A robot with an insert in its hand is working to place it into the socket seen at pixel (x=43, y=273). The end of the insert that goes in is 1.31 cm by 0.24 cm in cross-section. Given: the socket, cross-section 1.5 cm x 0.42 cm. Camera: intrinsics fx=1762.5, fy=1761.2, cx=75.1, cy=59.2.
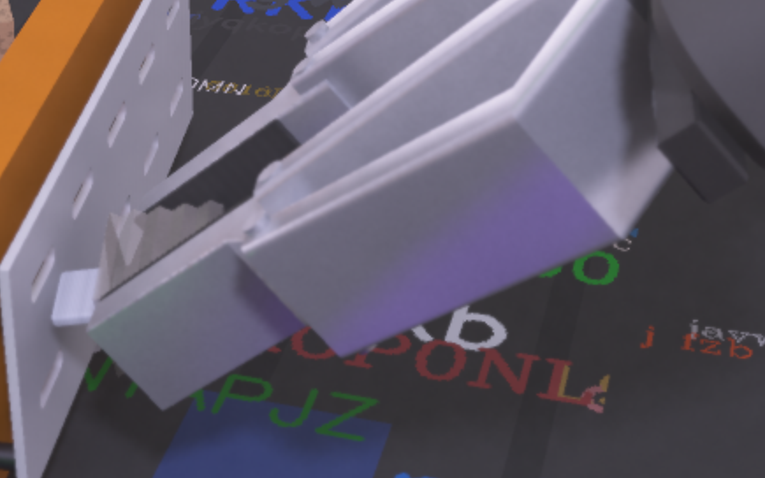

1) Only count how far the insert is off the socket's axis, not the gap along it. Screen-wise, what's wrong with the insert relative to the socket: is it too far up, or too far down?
It's too far down on the screen.

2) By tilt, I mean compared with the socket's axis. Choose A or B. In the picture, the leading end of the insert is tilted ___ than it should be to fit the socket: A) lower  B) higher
A

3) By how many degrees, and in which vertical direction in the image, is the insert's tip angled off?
11° down

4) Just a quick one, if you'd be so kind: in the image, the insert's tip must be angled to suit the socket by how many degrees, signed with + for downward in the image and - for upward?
-11°

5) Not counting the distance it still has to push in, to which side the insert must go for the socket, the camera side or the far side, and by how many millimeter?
To the camera side, 7.4 mm.
